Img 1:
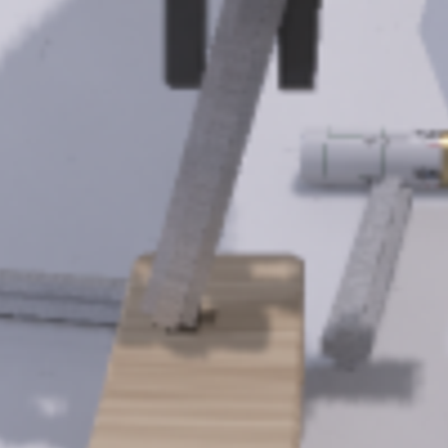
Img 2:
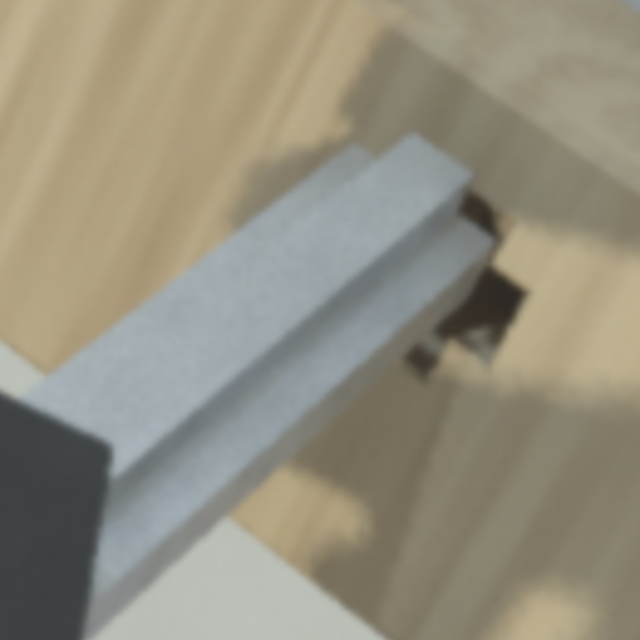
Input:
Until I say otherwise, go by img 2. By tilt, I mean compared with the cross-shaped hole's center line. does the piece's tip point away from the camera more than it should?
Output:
no

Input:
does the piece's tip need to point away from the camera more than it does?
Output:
yes

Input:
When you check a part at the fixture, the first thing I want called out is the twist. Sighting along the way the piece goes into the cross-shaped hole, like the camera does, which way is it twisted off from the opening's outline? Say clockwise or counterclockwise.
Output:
clockwise

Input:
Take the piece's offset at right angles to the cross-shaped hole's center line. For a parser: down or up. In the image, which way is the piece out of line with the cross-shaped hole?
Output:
up

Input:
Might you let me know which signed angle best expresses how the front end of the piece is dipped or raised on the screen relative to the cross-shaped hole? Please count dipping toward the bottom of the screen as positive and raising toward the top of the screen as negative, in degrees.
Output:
-16.4°
